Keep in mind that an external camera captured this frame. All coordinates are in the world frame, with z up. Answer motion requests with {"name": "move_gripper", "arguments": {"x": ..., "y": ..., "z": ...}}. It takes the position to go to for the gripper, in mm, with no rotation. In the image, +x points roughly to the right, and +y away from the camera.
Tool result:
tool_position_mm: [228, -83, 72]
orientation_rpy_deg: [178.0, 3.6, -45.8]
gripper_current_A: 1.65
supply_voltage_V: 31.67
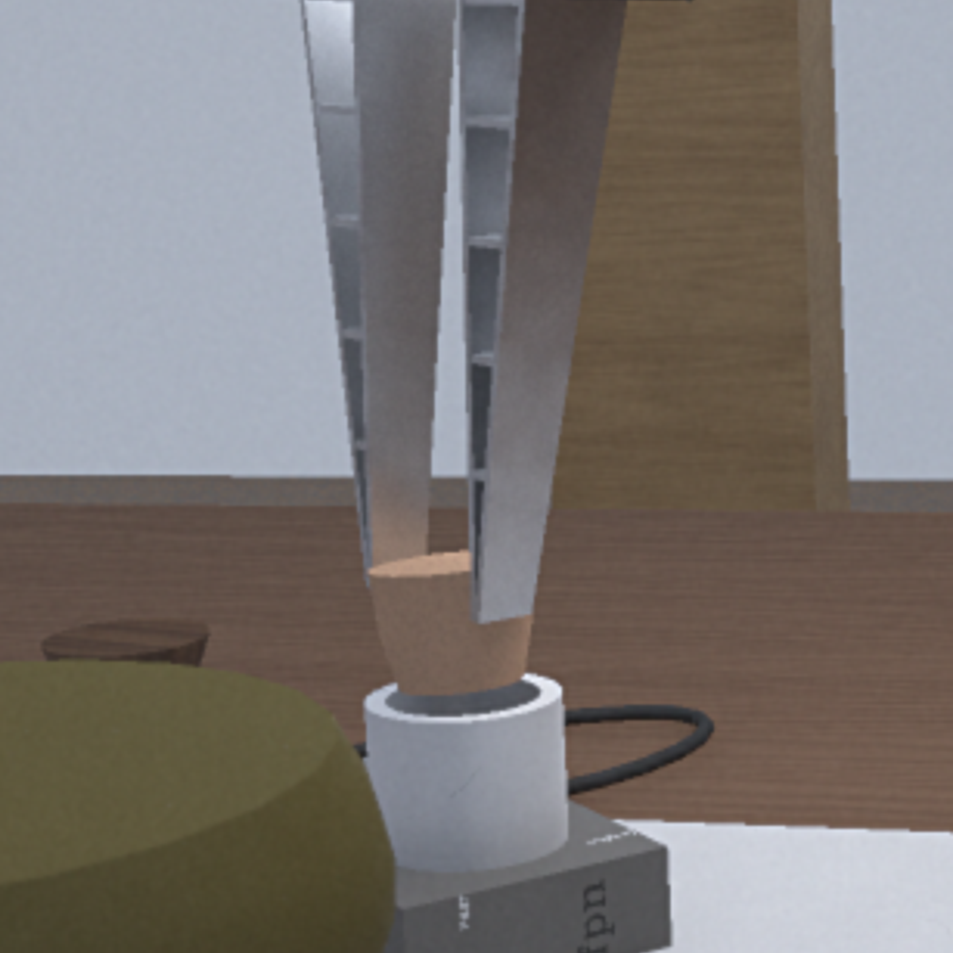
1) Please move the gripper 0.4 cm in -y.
{"name": "move_gripper", "arguments": {"x": 228, "y": -87, "z": 72}}
